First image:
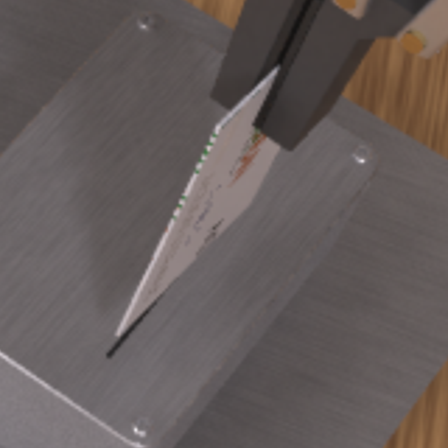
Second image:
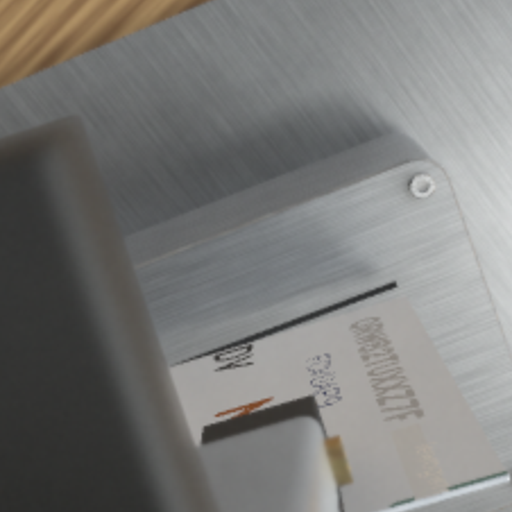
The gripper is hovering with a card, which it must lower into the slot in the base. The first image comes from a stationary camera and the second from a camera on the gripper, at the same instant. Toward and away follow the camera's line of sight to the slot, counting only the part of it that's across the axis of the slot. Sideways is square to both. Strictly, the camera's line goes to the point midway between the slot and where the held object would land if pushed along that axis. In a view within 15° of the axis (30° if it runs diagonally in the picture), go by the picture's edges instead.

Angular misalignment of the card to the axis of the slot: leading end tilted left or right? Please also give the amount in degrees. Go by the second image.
0°

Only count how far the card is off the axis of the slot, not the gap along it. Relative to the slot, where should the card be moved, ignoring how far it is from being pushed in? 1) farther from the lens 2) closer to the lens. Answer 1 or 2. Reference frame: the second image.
1

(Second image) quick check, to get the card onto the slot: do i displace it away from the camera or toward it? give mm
away from the camera, 2.1 mm

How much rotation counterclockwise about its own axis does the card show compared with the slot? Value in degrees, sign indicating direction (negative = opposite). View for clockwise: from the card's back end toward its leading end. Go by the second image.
-4

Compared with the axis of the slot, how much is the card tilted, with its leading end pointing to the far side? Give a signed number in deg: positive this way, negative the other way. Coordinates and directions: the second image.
1

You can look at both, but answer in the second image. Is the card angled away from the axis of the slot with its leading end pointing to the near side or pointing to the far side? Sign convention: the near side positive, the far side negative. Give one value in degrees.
-1

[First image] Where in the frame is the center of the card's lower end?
[184, 268]

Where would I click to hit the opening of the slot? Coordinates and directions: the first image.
[167, 285]

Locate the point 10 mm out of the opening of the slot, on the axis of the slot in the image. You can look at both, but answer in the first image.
[177, 263]

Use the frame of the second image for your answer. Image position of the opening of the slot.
[267, 332]

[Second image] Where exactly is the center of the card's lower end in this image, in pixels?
[269, 338]

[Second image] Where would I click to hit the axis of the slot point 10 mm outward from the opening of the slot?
[268, 348]

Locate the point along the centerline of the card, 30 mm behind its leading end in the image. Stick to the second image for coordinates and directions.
[275, 390]

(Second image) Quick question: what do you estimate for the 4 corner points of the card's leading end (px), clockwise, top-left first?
[140, 375], [398, 297], [399, 301], [142, 379]

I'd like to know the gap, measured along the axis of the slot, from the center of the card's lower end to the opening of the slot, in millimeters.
10.9 mm

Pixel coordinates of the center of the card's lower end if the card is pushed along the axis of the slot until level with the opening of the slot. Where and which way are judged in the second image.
[267, 322]

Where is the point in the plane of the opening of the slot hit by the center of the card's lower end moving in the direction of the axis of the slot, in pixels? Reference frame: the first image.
[172, 292]

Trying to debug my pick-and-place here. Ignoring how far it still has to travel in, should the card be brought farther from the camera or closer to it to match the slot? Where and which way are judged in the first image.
Farther

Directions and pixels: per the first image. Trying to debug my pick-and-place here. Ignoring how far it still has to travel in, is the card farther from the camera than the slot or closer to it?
Closer
